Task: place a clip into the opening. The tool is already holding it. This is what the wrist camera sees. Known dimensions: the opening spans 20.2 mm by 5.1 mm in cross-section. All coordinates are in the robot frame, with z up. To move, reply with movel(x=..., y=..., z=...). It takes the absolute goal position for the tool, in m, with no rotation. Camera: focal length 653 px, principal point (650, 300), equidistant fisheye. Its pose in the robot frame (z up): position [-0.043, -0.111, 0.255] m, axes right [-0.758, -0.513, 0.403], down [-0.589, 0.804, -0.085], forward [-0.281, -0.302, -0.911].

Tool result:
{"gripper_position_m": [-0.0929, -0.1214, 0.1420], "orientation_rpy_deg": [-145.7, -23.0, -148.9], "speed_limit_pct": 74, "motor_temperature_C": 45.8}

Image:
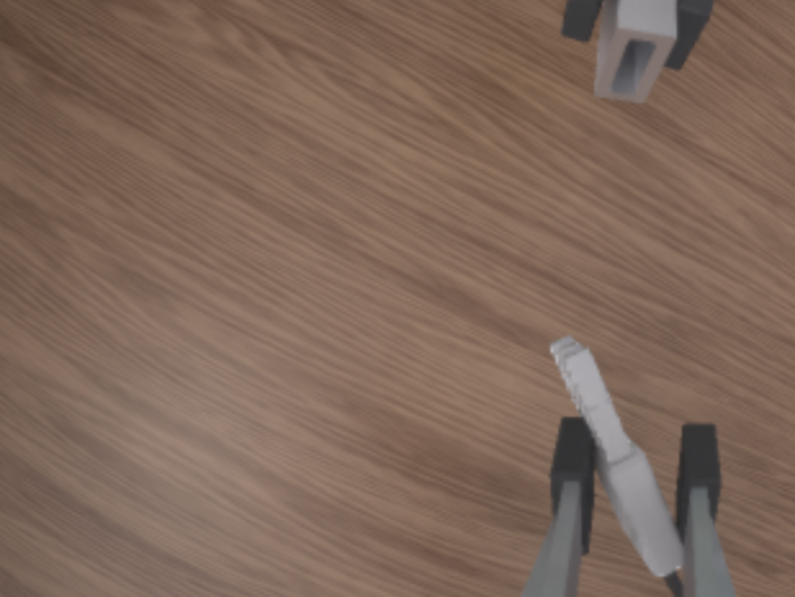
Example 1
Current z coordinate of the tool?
0.1420 m
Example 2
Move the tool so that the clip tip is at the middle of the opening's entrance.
movel(x=-0.0723, y=-0.1692, z=0.1467)
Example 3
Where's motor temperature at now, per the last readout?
45.8 C
